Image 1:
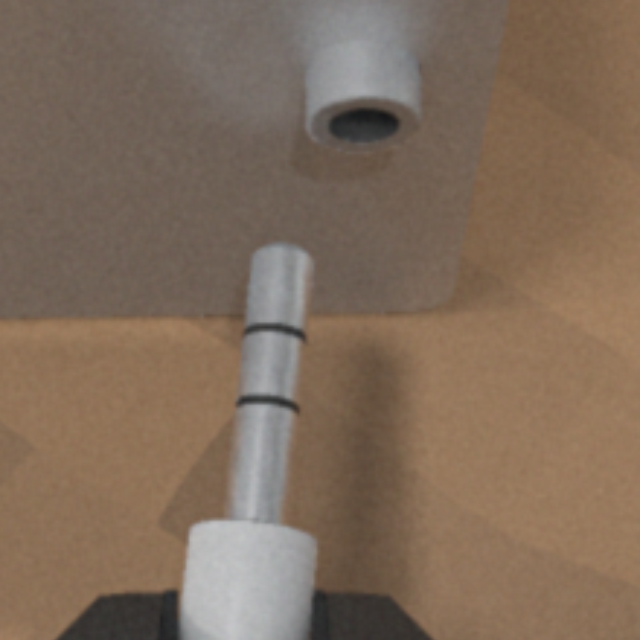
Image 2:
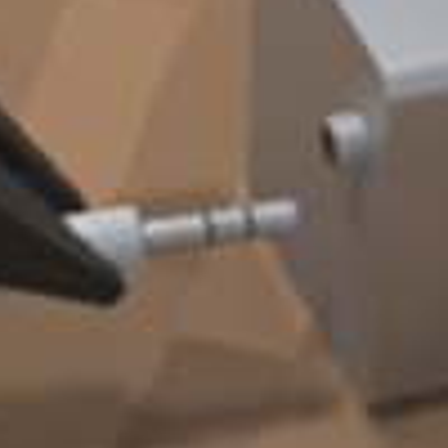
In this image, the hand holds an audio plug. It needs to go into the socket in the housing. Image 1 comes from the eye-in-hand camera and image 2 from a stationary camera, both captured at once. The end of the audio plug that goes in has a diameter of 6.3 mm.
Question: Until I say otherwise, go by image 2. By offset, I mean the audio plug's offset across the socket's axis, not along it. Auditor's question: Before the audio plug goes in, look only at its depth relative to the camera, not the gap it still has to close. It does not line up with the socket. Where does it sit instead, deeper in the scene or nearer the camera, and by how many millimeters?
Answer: Deeper in the scene, 19.7 mm
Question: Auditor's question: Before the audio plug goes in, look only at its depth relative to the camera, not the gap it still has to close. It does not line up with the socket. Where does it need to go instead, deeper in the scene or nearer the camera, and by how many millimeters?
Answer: Nearer the camera, 19.7 mm
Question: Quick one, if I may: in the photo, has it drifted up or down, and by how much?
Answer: Down, 11.0 mm
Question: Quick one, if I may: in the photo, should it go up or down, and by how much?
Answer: Up, 11.0 mm
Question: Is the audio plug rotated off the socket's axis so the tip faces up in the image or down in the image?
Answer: Down
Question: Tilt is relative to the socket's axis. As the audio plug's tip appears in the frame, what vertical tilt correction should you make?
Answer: Tip tilted up
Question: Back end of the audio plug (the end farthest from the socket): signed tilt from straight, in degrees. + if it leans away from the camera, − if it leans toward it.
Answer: 6°
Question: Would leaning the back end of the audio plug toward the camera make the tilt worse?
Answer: No
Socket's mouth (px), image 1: (364, 125)
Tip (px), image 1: (284, 251)
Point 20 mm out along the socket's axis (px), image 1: (369, 330)
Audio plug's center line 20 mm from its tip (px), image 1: (264, 438)
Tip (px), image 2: (297, 215)
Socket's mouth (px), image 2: (329, 146)
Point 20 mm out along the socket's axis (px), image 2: (223, 168)
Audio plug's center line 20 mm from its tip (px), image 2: (190, 231)
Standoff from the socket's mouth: 2.6 mm
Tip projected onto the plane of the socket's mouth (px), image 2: (310, 212)
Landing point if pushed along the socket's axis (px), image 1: (284, 229)
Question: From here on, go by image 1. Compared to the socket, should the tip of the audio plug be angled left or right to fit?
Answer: Left.
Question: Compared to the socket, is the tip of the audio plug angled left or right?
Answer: Right.
